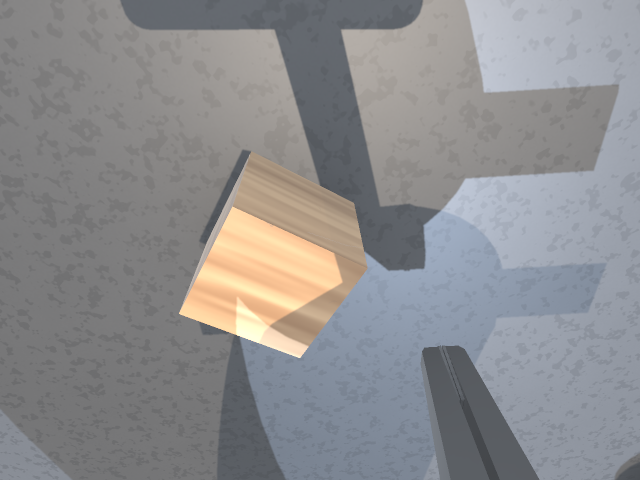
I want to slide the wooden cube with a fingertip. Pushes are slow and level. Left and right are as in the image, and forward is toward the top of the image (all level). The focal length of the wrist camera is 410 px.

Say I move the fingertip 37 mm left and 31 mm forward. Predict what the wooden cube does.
It slides, and turns counterclockwise by about 25° (seen from above).

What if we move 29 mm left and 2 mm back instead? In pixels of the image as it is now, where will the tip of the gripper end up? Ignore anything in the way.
(339, 358)

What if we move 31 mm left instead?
(333, 353)

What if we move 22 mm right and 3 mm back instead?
(515, 356)

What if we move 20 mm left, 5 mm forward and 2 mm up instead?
(371, 345)
